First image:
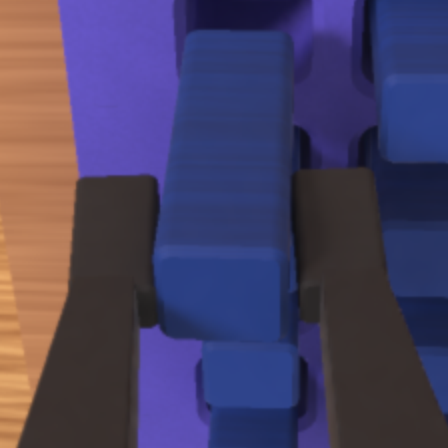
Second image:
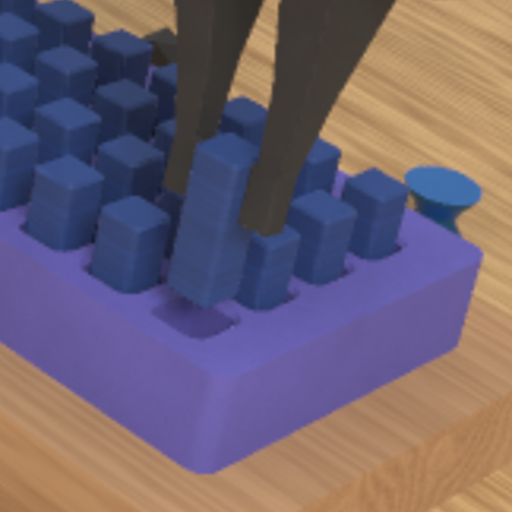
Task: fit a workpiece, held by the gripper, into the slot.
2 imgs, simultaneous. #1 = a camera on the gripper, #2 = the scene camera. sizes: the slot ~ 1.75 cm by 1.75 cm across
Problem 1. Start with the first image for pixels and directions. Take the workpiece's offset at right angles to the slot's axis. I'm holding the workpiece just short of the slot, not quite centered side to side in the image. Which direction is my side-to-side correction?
Rightward.
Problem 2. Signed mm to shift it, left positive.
-0.9 mm
